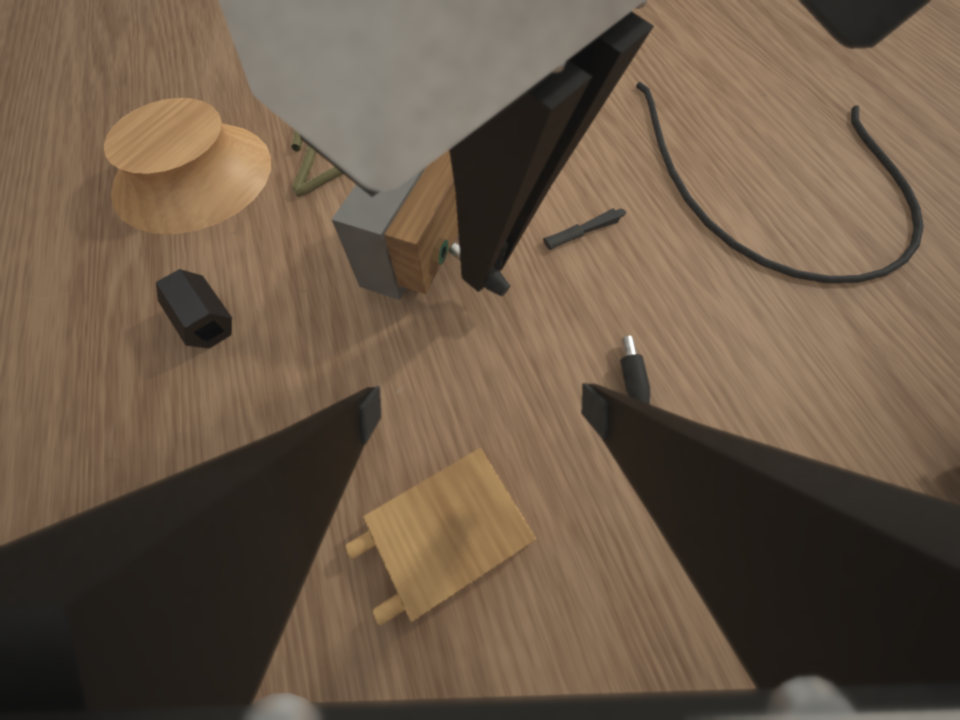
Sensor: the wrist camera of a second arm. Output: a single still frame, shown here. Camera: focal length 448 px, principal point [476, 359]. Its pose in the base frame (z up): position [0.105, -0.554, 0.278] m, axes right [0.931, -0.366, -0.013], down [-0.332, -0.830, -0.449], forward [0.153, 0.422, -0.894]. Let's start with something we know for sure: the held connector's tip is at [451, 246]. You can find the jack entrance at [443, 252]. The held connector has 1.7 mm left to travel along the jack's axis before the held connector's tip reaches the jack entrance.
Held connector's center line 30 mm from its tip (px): [500, 286]
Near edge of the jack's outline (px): [441, 251]
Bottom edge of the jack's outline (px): [441, 258]
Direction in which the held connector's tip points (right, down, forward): [-0.75, -0.64, 0.15]
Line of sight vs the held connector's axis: 70°
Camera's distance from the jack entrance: 21.3 cm
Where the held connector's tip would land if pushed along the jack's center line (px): [448, 245]
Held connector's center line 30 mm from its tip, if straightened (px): [512, 265]

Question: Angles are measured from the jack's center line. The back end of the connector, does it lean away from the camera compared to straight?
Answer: No

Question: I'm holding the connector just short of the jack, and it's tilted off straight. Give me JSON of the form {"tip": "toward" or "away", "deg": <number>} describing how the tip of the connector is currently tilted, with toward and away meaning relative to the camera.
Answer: {"tip": "away", "deg": 4}

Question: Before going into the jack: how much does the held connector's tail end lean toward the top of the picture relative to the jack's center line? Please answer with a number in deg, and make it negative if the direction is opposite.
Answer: -21

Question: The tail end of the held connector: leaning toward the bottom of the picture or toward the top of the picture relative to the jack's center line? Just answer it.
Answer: Down

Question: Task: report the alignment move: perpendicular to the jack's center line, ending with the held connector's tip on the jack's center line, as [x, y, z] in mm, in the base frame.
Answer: [-3.6, -3.9, 1.3]

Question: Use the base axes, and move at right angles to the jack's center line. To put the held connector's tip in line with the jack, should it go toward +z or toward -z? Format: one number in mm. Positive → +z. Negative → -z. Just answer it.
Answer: 1

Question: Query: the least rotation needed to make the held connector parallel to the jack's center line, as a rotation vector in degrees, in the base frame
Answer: [-7, -7, 19]

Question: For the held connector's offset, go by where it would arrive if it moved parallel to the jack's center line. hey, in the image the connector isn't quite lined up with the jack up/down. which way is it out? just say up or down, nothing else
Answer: up

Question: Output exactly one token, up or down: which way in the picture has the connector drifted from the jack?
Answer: up

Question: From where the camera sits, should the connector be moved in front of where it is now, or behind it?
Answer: in front

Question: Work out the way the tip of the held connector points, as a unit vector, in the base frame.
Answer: [-0.47, 0.87, 0.16]
